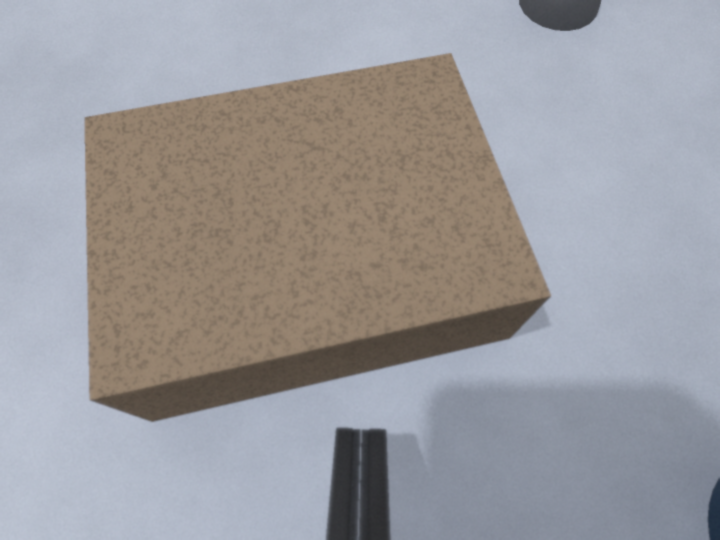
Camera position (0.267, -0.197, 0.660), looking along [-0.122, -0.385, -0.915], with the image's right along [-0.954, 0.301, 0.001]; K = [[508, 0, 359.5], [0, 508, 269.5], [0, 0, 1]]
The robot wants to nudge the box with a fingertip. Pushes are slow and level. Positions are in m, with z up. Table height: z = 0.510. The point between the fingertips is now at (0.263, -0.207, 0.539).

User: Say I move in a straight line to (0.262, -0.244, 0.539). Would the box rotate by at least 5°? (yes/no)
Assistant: no

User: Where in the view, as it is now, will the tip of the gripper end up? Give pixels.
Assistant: (321, 295)

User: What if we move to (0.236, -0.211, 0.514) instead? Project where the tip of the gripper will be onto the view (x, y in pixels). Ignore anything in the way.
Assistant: (446, 407)
